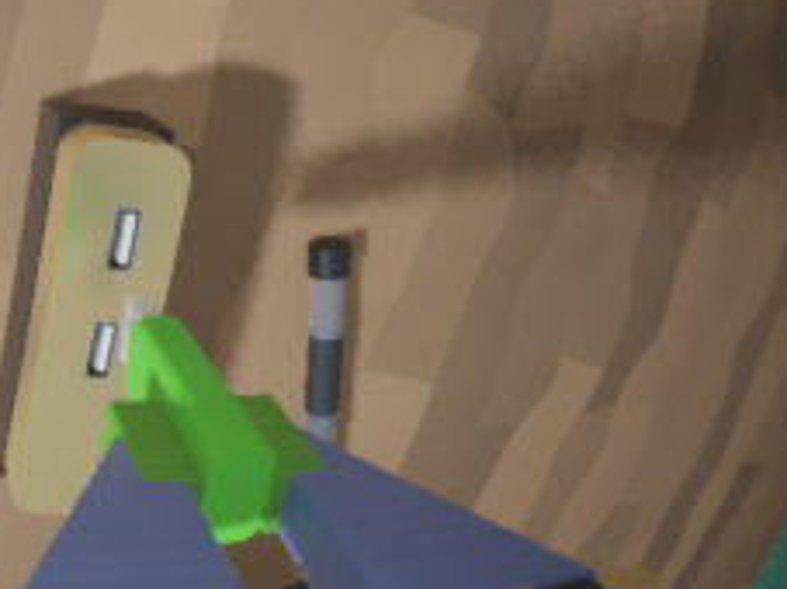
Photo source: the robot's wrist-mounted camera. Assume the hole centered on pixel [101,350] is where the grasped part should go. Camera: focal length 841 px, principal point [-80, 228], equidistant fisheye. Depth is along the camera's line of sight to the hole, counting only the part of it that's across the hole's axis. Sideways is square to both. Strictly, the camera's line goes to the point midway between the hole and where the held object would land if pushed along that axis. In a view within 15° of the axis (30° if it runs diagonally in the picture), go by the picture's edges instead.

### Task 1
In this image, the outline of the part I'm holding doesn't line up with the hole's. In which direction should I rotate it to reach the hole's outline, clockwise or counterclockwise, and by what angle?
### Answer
Clockwise, 6.1°.
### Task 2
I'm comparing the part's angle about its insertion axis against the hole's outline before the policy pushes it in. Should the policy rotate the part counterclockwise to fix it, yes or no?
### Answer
No.
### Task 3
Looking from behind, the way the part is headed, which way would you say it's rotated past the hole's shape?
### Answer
Counterclockwise.
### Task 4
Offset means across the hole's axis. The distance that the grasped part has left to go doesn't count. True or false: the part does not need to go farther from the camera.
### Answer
False
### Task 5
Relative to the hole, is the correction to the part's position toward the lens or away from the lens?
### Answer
Away from the lens
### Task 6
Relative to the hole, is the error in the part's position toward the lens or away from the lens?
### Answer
Toward the lens
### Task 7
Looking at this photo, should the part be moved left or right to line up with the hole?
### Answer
It should be moved left.
